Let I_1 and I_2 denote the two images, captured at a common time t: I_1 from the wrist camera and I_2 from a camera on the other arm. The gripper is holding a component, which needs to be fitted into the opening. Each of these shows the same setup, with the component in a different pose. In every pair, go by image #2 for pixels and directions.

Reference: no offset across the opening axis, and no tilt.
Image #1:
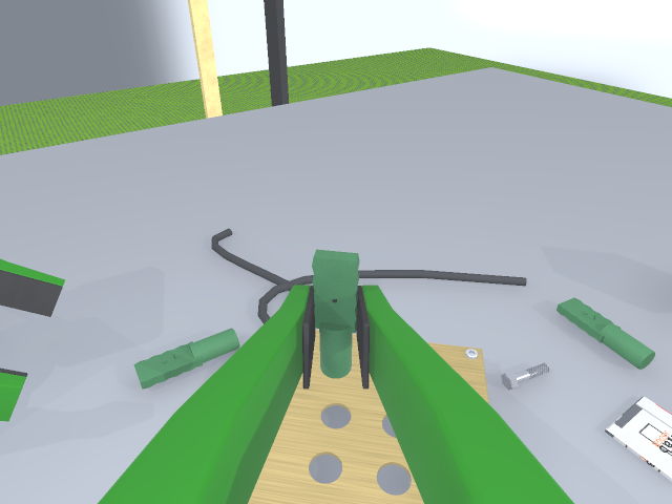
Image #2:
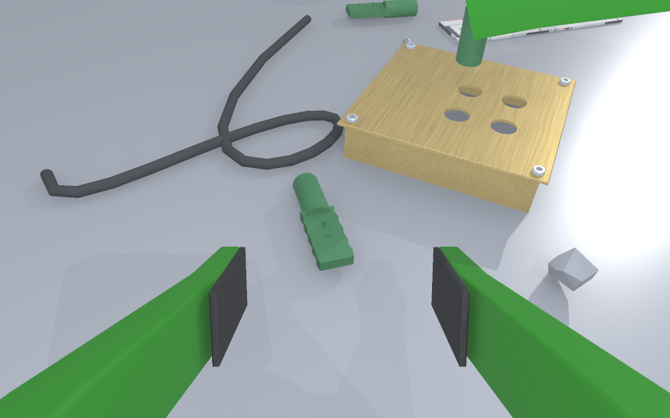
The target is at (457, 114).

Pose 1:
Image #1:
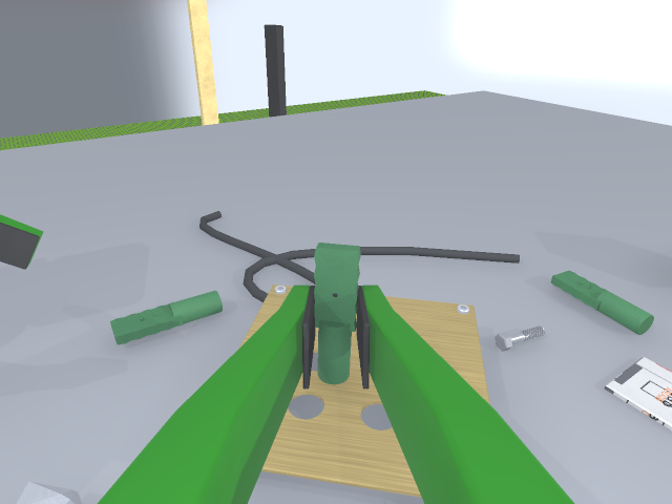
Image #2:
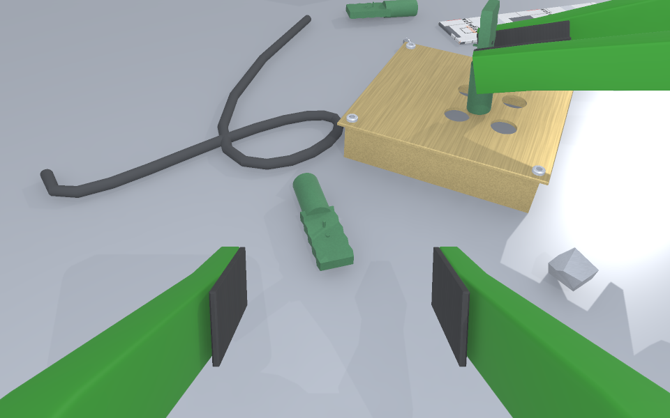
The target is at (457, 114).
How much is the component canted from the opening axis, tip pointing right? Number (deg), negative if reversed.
6
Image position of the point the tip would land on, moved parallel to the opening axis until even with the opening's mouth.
(477, 111)

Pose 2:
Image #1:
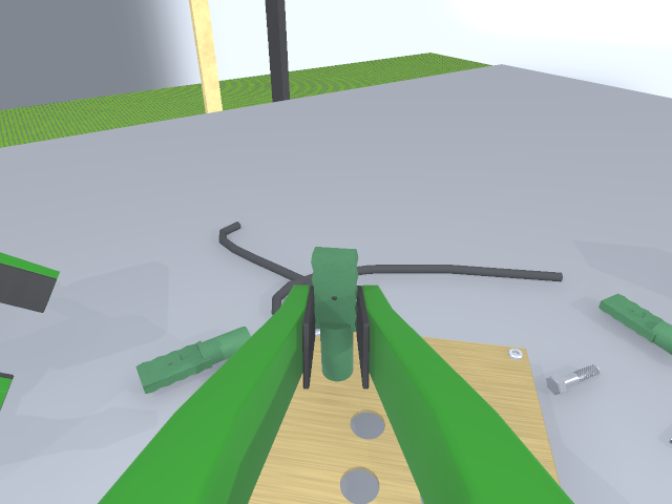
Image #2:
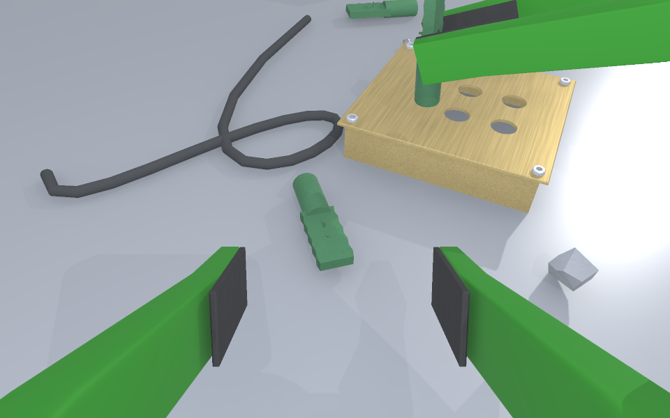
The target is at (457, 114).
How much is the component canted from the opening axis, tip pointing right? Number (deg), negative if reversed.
4
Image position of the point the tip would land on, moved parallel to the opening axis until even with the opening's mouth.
(423, 120)

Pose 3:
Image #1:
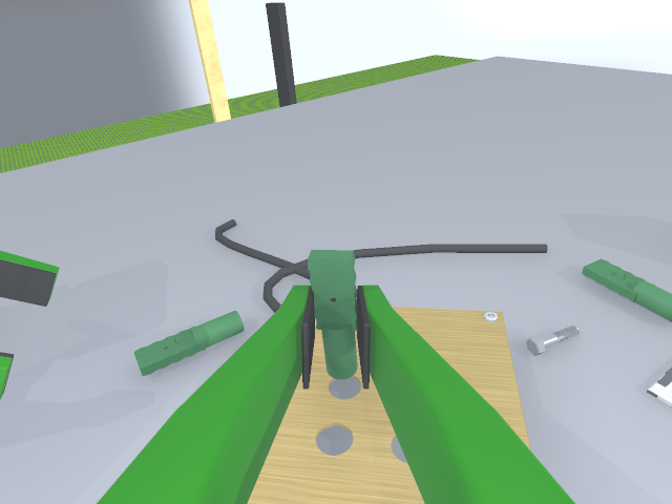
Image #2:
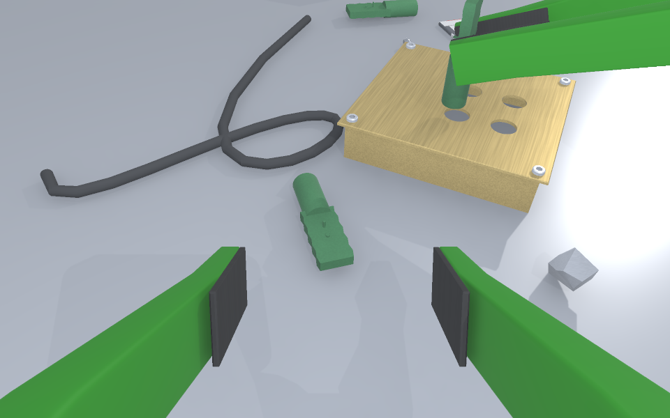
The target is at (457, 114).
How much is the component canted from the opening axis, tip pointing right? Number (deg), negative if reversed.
0
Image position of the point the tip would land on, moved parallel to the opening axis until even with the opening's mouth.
(451, 114)

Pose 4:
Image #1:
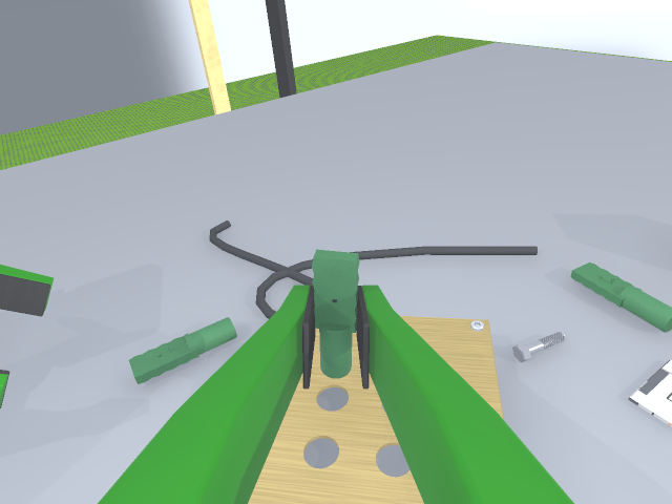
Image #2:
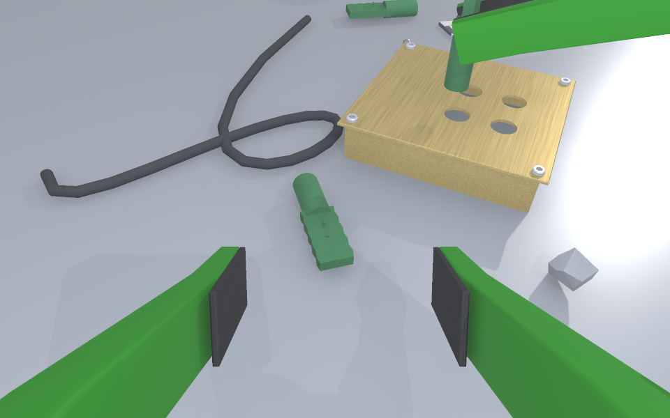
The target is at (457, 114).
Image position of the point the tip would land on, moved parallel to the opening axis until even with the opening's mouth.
(451, 110)

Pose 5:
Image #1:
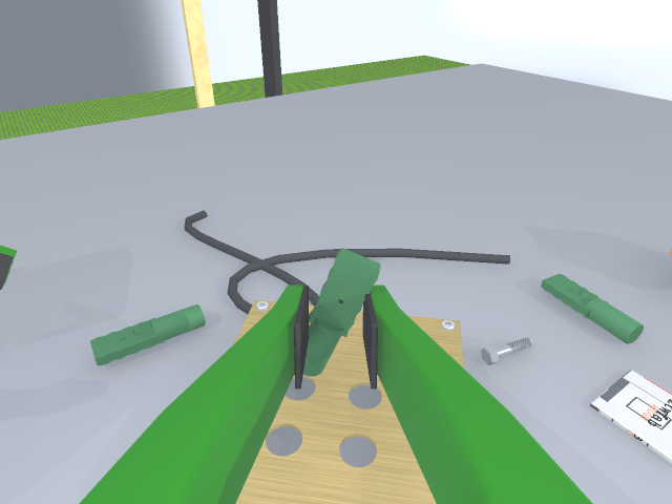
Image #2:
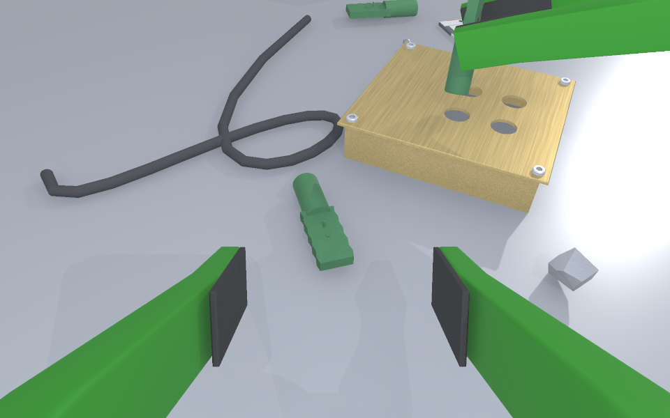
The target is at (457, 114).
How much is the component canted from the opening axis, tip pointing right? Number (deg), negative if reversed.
-1
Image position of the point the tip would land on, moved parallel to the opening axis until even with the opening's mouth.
(452, 109)
